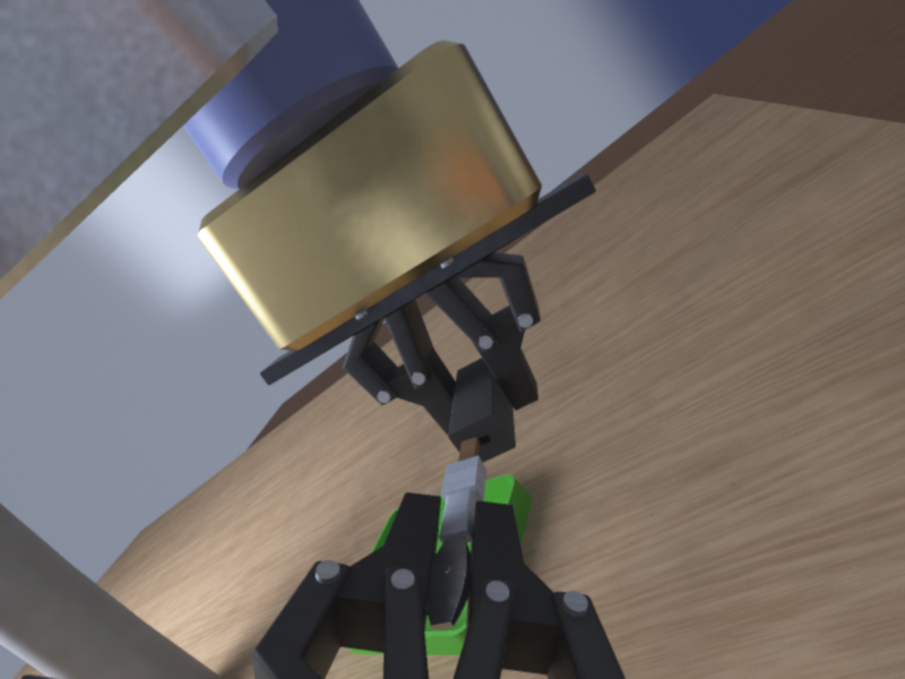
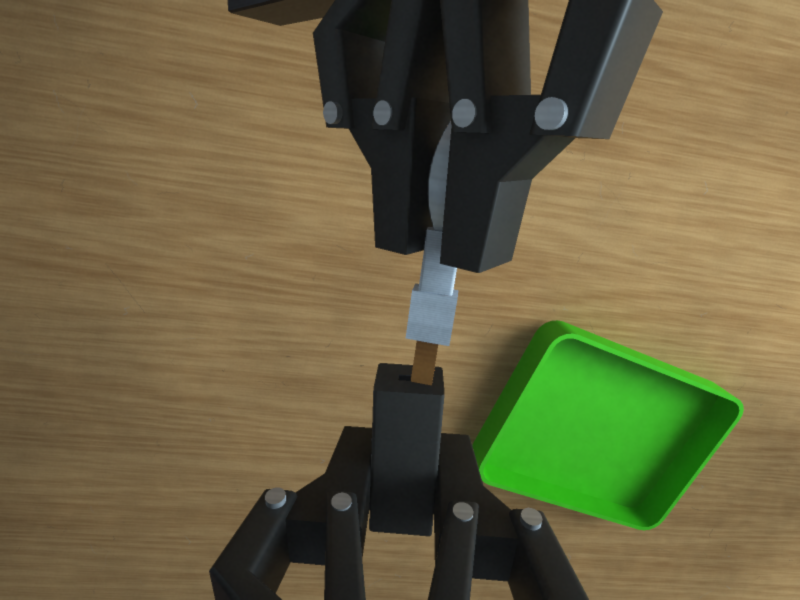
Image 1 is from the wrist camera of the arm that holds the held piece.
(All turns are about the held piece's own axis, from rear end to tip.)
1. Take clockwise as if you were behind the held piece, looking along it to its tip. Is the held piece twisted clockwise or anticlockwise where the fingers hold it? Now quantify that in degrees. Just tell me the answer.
31 degrees anticlockwise

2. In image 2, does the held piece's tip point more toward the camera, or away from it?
away

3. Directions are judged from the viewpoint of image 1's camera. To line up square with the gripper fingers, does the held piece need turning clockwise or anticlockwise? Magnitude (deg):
31 degrees clockwise

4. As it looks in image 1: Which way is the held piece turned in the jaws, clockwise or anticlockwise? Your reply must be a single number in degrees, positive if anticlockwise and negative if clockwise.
+31

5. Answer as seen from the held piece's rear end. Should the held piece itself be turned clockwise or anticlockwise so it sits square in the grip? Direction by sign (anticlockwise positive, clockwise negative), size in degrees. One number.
-31
